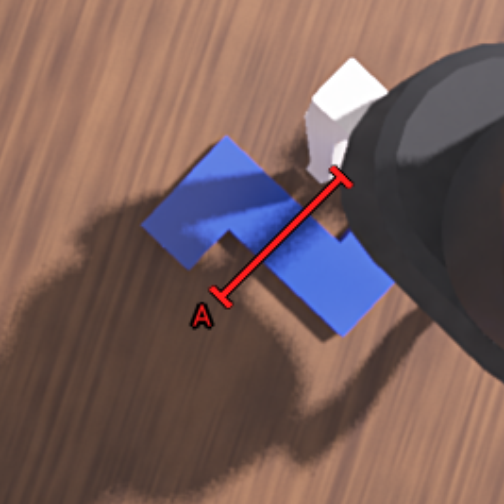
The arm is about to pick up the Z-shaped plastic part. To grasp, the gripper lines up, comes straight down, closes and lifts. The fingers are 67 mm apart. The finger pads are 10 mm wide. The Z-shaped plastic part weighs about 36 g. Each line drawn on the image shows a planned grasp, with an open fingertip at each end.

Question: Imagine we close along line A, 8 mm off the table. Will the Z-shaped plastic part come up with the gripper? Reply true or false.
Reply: true
